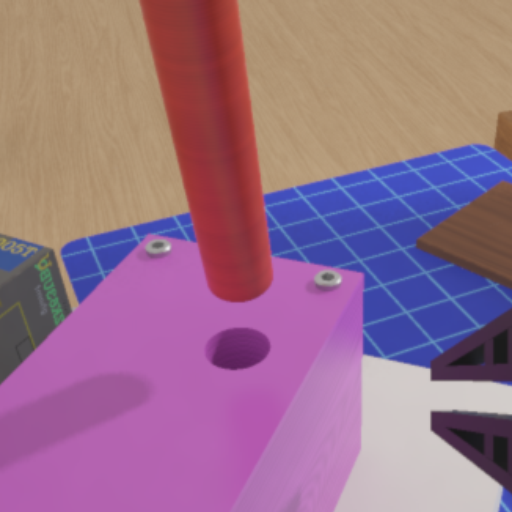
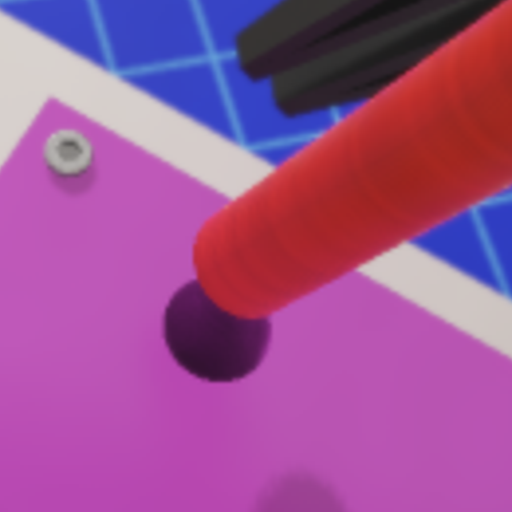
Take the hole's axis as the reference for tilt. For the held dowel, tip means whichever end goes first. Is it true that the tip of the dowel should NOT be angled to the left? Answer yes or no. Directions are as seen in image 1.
no
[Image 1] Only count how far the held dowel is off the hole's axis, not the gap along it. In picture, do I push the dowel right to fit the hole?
No
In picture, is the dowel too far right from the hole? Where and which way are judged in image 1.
Yes
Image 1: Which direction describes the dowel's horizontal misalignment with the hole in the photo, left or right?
Right
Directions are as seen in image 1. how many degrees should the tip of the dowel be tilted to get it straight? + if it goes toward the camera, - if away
+14°
